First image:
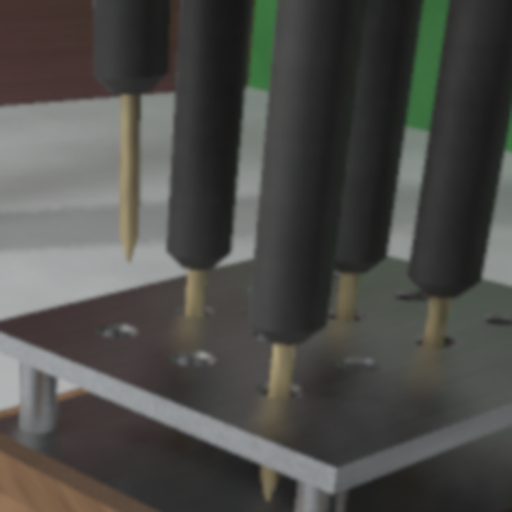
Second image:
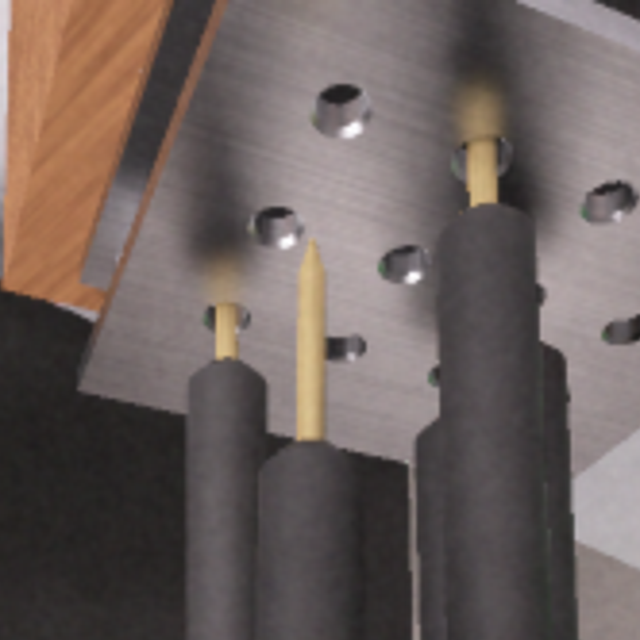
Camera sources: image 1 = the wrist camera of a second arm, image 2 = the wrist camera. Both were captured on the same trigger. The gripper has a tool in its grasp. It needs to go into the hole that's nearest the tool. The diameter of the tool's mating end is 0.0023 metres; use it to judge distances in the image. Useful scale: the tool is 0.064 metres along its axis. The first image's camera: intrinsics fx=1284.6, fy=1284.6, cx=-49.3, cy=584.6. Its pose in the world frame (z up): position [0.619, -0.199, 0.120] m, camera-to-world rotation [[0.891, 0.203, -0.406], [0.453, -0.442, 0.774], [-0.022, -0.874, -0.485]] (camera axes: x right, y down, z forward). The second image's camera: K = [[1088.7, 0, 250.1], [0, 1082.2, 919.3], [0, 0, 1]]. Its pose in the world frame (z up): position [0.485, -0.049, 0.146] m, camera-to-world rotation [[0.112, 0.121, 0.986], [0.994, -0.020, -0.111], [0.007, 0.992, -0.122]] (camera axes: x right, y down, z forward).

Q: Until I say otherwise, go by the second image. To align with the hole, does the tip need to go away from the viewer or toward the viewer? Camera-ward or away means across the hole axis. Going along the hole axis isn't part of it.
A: Toward
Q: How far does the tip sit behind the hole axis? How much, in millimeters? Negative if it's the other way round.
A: 2.2
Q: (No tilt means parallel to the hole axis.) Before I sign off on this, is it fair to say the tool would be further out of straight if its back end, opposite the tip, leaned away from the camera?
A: No
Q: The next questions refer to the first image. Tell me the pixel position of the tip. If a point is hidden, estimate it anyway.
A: (129, 263)
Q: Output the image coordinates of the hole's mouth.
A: (116, 331)
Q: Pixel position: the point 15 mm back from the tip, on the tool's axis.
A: (130, 133)
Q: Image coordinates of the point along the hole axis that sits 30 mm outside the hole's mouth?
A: (127, 77)
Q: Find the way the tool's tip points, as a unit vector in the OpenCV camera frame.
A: [0.06, 0.87, 0.49]
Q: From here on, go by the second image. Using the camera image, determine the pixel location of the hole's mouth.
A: (340, 111)
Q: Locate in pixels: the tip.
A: (312, 238)
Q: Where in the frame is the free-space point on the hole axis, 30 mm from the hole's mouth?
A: (347, 454)
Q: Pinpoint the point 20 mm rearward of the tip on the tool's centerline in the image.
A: (311, 460)
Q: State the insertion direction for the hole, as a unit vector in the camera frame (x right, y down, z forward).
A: [-0.01, -0.99, 0.12]
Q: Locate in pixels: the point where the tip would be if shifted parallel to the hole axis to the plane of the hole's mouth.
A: (311, 136)
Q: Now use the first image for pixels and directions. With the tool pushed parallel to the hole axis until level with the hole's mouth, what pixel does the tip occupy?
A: (125, 339)
